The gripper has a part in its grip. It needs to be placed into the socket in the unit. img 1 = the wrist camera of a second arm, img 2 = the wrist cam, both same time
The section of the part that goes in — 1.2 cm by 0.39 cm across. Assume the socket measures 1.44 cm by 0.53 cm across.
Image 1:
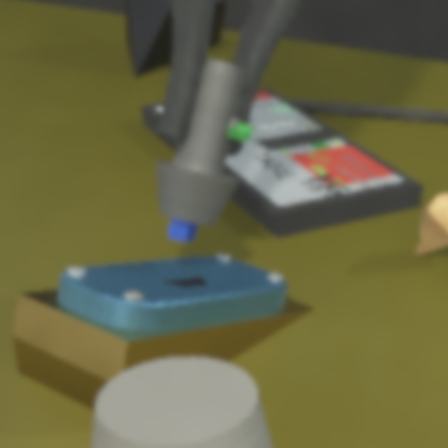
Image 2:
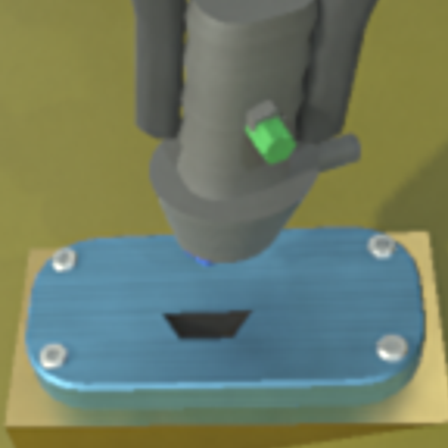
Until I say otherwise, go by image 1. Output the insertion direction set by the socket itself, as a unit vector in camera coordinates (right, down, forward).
[-0.20, 0.96, 0.19]

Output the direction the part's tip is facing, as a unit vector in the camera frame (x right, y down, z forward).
[-0.24, 0.97, 0.07]

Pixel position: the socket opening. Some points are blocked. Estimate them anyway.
[188, 282]

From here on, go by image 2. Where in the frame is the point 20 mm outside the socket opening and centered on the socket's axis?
[197, 241]

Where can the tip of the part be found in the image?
[224, 250]

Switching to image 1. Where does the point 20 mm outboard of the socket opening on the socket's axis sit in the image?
[202, 204]

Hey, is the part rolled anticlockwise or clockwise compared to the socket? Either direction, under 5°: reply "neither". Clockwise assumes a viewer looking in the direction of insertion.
Anticlockwise

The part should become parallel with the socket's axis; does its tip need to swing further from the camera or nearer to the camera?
Further

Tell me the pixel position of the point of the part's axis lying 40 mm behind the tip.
[218, 82]

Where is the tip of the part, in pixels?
[182, 238]

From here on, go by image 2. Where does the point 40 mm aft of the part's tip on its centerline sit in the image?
[249, 25]

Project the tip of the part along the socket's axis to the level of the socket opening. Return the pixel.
[227, 287]

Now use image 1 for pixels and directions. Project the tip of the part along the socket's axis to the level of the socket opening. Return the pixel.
[176, 273]

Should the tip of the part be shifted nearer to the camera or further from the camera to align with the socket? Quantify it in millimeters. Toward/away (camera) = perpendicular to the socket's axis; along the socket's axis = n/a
Nearer, 7.2 mm

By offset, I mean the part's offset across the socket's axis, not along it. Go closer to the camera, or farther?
Closer.

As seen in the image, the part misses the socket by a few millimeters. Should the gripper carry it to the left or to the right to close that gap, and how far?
To the right, 3.3 mm

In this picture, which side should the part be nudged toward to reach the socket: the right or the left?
It should be nudged toward the right.

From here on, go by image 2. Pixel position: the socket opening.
[206, 325]

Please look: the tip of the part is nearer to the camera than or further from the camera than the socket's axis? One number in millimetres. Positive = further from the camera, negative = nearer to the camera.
6.9

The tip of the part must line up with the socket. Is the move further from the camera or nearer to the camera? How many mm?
Nearer, 6.9 mm
